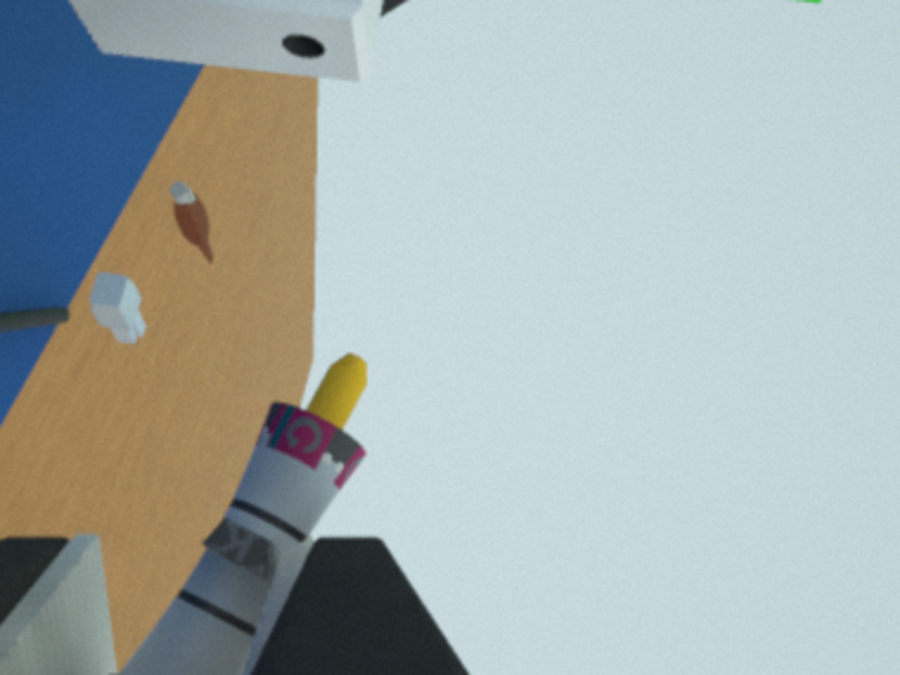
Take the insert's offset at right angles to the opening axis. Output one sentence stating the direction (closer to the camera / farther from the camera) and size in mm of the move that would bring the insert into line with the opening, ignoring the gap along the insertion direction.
Move it 3.1 mm farther from the camera.
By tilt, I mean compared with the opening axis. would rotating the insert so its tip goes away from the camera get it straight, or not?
no
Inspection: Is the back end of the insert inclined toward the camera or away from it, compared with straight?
The back end is inclined 6° toward the camera.
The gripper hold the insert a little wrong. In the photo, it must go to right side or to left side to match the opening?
Left side
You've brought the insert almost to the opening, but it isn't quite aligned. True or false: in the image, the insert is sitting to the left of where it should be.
False
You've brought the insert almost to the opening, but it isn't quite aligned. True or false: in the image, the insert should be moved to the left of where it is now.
True
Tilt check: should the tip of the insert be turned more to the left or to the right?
left
